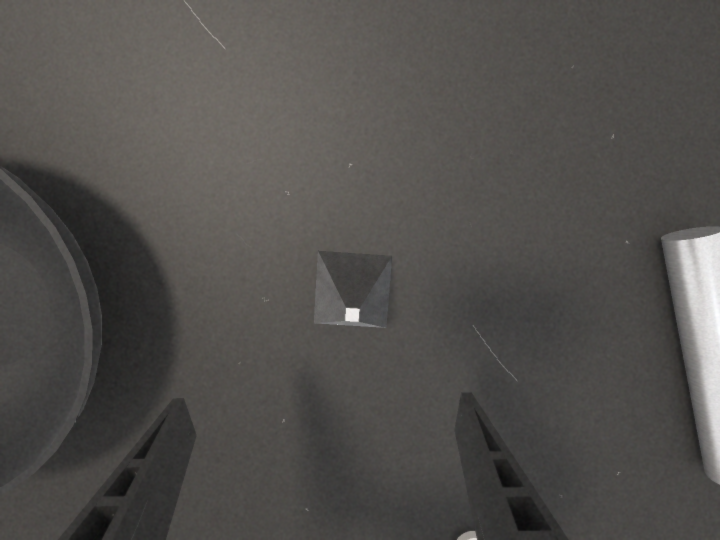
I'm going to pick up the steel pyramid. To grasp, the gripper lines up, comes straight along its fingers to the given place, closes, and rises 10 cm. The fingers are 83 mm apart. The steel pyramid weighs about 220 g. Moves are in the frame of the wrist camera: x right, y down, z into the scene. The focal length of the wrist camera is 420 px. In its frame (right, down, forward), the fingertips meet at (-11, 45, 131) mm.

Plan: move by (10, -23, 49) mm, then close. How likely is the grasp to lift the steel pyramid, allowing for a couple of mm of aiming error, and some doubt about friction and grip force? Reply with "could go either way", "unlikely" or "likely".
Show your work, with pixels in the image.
Open fingertips: (259, 324) and (453, 320)
Their height above the table: 34 mm
Way in: clear.
The fingers overlap it by 10 mm from their tips.
Width at the pads: 15 mm
Once gripped, the pads press on it about 20° from head-on.
Weight: about 220 g
Center of mass: (352, 295)
The pads can hold that.
Answer: likely

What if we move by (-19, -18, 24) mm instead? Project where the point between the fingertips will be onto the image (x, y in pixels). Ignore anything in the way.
(277, 343)

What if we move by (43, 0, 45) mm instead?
(436, 377)
